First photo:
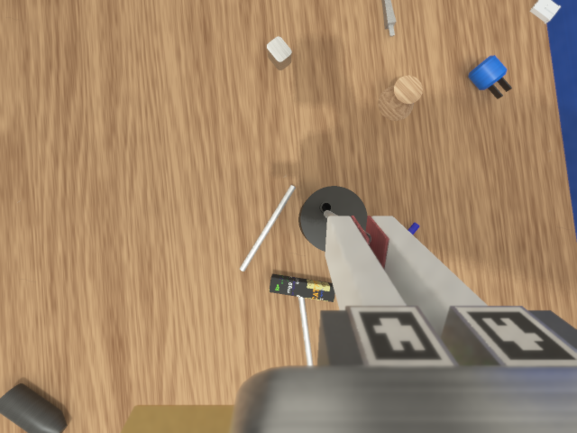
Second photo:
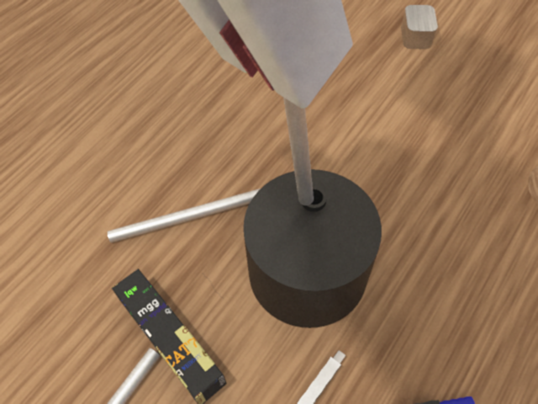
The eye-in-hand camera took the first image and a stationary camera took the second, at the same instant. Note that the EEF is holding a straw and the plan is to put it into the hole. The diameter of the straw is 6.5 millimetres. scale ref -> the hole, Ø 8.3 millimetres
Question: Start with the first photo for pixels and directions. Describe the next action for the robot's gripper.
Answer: Swing the straw's tail end 8 degrees up in the image, pivoting on its tip. Shift the straw 0.60 cm up in the image. Then push it straight in.
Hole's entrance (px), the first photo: [326, 207]
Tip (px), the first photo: [327, 213]
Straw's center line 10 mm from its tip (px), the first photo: [329, 215]
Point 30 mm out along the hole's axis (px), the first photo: [332, 205]
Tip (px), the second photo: [306, 198]
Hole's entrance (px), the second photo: [314, 196]
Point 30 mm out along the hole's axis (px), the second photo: [317, 157]
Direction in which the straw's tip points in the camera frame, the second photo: [0.11, 0.43, 0.90]
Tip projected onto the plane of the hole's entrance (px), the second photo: [305, 205]
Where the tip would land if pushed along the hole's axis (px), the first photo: [326, 214]
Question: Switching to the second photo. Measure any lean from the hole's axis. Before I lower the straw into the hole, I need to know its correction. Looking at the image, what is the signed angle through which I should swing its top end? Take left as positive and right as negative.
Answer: -5°
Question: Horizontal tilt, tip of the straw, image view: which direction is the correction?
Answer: Left
